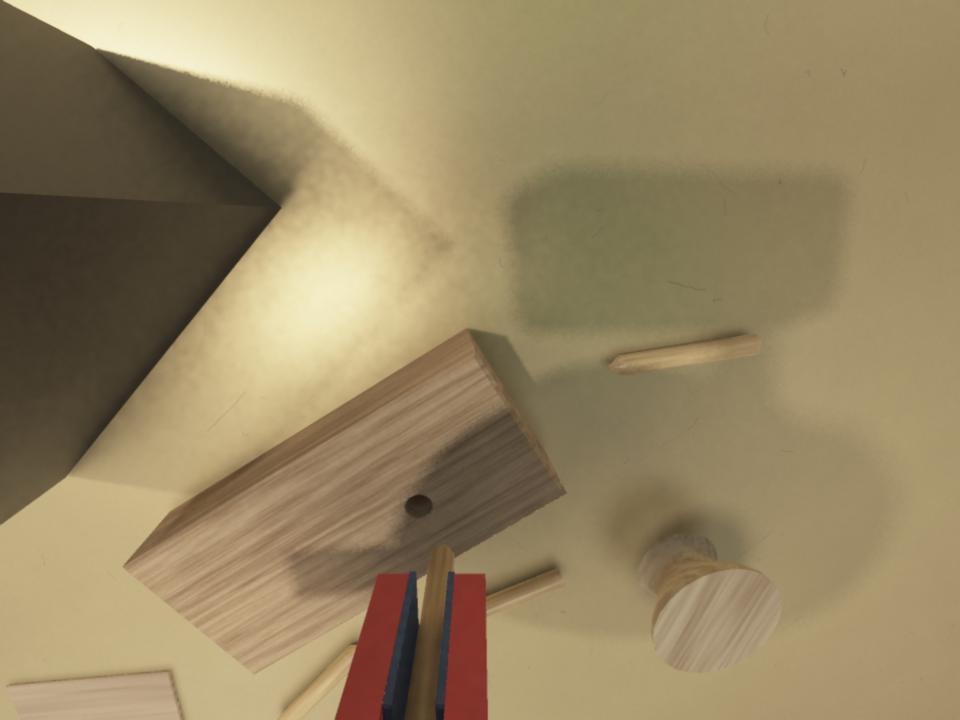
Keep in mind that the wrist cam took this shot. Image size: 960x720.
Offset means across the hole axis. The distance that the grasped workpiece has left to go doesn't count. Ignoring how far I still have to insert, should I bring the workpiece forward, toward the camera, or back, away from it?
I should bring it forward.
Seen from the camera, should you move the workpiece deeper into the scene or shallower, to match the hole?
Shallower
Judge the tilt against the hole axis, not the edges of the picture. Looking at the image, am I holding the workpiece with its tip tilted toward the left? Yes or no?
No
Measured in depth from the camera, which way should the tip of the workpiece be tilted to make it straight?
Toward the camera
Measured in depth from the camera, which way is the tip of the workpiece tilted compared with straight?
Away from the camera
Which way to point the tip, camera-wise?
Toward the camera.
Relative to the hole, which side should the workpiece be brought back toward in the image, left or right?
Left
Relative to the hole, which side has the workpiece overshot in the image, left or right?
Right
